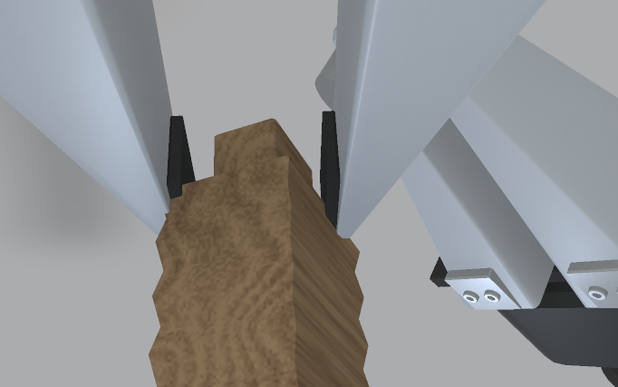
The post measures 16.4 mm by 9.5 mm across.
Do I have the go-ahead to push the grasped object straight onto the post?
Not yet. Tilt the grasped object's rear end 27.0° left and 12.6° farther from the camera, pivoting on its leading end. Twist it 25.1° counterclockwise, as seen from its rear end. Shift the grasped object 8 mm right and 3 mm farther from the camera. Then guide it straight on.

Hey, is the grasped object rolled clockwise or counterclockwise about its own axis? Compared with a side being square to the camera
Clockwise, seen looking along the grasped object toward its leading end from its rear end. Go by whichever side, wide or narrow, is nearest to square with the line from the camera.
counterclockwise

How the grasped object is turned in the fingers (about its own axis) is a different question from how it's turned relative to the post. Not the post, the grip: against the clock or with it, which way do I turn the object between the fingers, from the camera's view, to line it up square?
with

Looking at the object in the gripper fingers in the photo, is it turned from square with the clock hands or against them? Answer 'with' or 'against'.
against

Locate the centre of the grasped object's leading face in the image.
[264, 153]

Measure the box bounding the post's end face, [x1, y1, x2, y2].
[314, 76, 368, 127]

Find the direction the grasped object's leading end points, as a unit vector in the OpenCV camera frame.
[-0.04, -0.86, 0.51]

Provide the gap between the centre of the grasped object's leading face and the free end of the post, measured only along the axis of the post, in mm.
23 mm

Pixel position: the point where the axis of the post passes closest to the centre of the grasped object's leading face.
[293, 181]

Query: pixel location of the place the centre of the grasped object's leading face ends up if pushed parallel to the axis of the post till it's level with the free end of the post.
[315, 75]
